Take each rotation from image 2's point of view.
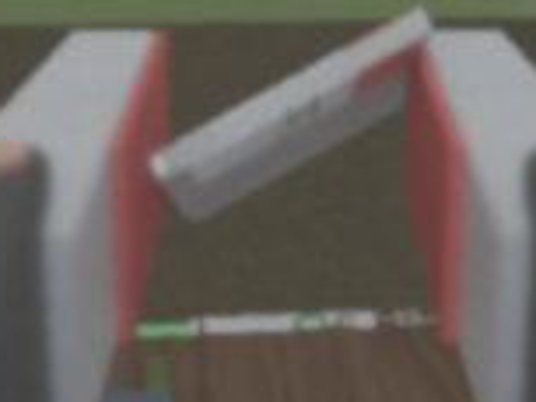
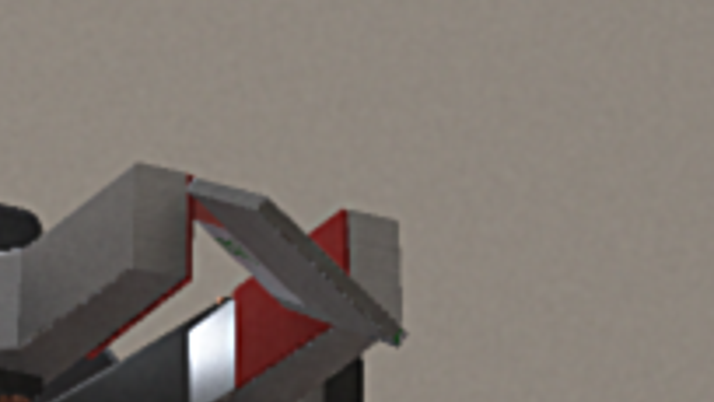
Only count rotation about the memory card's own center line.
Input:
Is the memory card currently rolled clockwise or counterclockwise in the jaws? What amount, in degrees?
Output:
clockwise, 29.6°
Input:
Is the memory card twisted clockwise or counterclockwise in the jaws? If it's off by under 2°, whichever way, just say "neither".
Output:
clockwise
